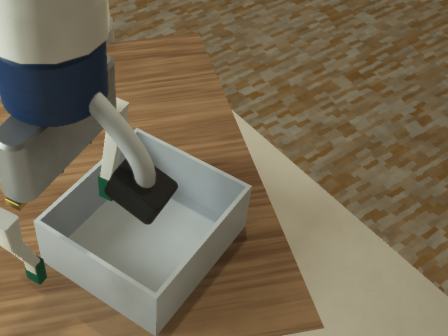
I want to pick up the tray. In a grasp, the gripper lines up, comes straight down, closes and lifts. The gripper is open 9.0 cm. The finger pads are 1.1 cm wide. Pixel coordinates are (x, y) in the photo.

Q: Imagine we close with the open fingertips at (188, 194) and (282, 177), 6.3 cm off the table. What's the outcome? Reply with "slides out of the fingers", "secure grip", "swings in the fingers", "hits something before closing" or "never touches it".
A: never touches it
